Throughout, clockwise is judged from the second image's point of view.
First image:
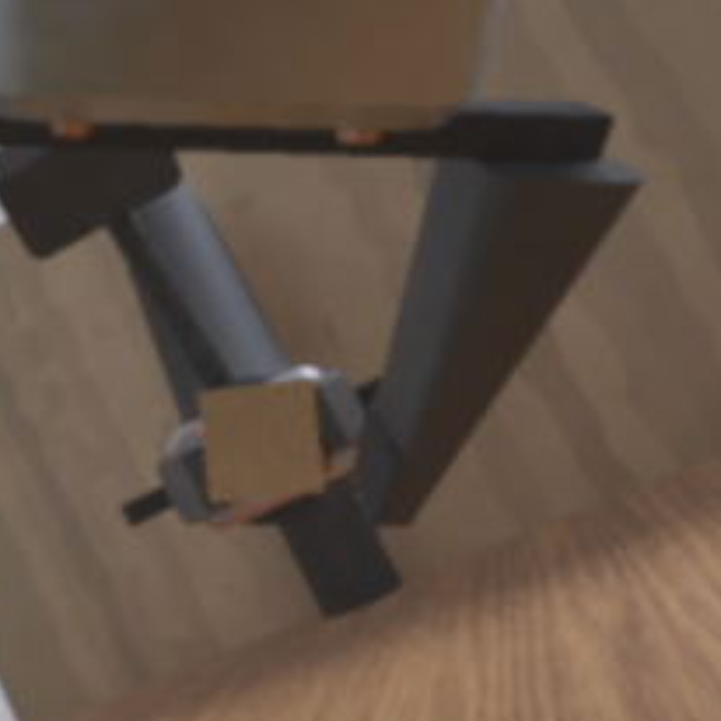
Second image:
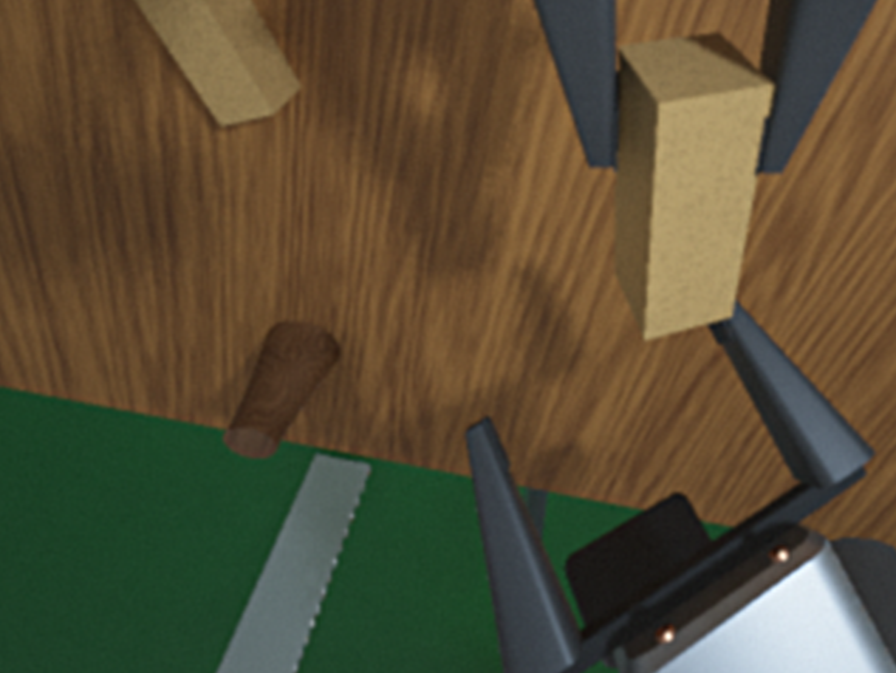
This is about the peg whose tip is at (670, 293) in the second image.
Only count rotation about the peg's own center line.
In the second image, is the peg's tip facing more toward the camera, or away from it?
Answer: away
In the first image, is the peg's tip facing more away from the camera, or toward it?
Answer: toward
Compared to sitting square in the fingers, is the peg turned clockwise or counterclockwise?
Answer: counterclockwise
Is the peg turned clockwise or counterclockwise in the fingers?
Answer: counterclockwise
